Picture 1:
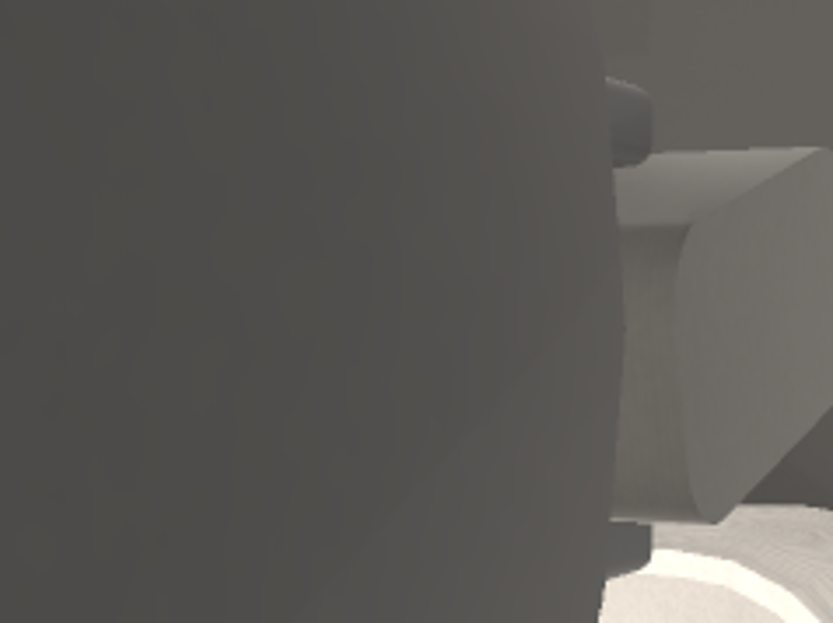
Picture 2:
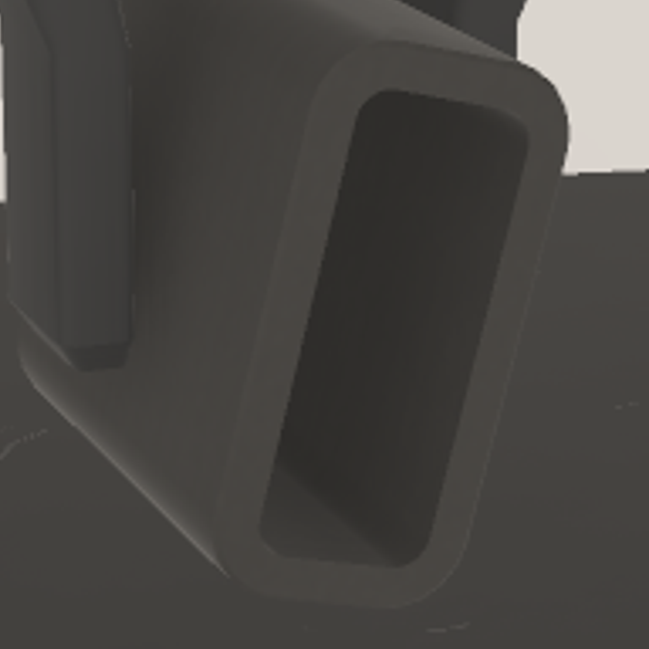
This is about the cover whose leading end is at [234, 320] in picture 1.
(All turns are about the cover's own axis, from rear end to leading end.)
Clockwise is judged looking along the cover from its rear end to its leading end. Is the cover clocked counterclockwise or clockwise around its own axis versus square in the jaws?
Counterclockwise

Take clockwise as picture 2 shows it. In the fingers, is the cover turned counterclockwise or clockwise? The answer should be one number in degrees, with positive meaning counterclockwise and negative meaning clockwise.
-14

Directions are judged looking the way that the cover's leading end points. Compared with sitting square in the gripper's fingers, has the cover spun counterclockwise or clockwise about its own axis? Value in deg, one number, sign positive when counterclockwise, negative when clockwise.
14

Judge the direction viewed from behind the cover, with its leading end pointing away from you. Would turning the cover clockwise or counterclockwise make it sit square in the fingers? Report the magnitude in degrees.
Clockwise, 14°

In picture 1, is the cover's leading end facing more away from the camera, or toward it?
Away
